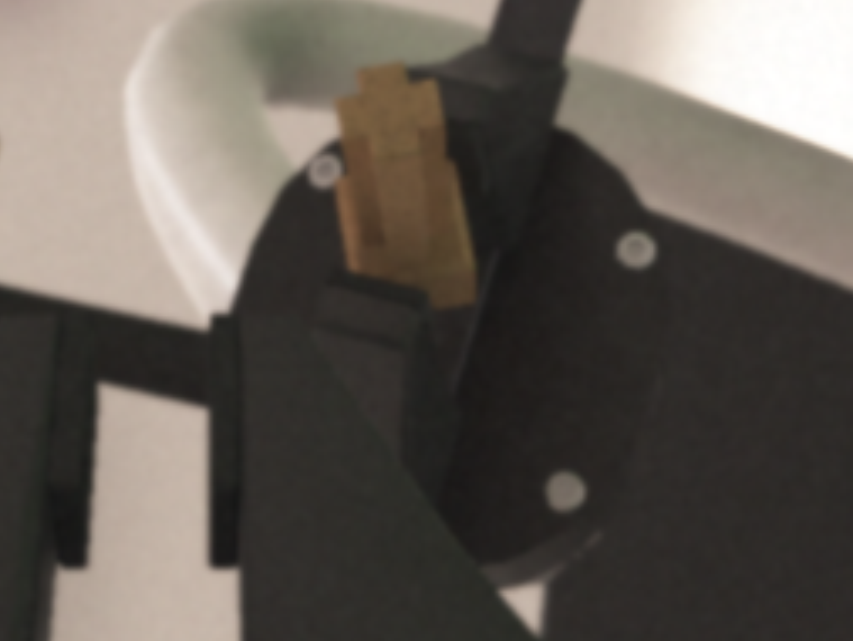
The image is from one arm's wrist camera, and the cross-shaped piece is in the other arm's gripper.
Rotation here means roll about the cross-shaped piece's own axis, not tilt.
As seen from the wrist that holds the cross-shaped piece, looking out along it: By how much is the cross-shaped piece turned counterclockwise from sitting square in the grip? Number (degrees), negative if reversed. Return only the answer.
-27

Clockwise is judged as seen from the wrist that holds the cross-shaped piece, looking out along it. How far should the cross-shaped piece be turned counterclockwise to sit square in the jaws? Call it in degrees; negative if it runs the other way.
+27

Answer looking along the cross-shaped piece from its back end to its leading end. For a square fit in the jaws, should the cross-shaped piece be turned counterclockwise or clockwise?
Counterclockwise

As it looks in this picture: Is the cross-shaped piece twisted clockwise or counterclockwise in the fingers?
Counterclockwise
